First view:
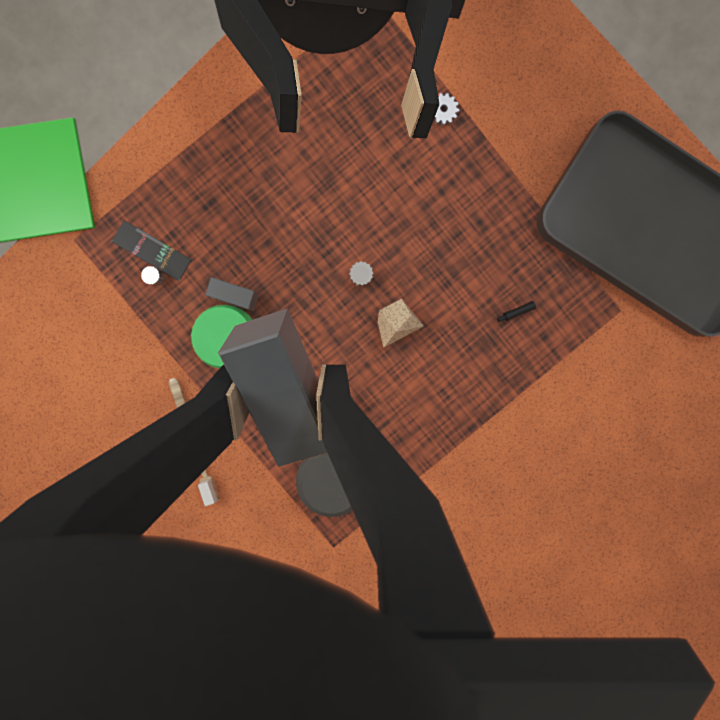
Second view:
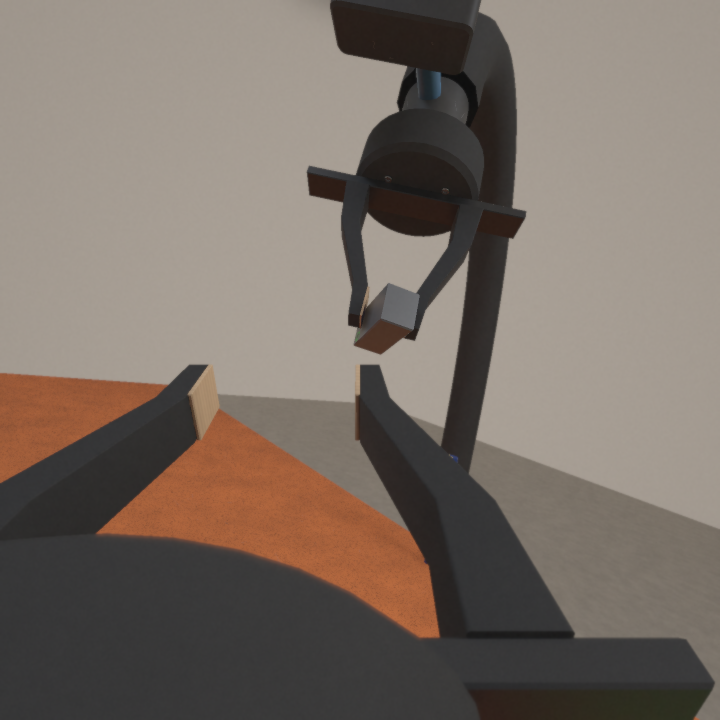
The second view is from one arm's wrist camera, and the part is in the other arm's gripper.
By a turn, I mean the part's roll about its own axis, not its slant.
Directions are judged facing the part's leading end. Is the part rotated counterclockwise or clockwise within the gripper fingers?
Clockwise
